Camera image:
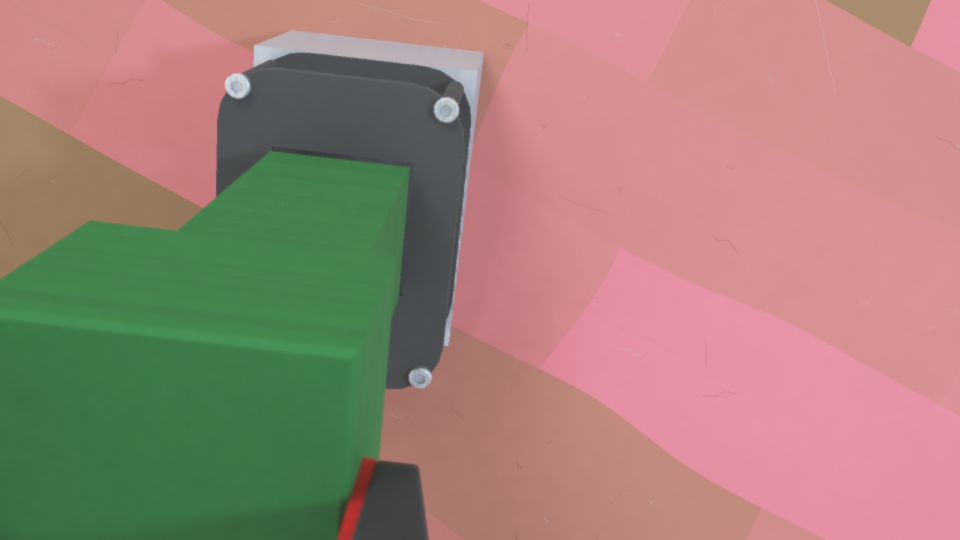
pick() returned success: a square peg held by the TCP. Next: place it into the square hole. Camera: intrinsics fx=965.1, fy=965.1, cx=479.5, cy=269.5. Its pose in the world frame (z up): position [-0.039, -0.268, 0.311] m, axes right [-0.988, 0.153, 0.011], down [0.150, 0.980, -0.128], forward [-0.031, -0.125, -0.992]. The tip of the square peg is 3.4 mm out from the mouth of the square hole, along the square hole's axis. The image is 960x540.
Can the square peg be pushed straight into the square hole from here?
Yes. It's lined up and straight, so push it straight in.
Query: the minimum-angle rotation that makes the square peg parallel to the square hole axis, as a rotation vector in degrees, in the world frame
[0, 0, 0]
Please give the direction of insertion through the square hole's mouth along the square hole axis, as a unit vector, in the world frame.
[-0.12, -0.43, -0.89]
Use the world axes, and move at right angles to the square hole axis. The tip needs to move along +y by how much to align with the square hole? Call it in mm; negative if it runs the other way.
0
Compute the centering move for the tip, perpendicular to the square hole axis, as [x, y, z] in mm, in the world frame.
[-0.1, 0.1, -0.1]
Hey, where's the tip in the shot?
(336, 226)
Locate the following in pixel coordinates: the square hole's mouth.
(338, 222)
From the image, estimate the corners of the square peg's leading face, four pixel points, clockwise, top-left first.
(270, 151), (409, 167), (398, 297), (265, 282)
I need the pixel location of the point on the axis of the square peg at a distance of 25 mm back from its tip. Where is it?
(317, 255)
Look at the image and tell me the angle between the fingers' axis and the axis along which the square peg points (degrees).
0
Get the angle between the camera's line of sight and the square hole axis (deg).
19
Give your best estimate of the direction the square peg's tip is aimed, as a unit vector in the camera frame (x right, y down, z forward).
[0.04, -0.32, 0.95]
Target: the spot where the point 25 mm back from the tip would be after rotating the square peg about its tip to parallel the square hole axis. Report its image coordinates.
(316, 255)
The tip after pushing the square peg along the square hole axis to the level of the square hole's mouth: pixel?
(338, 222)
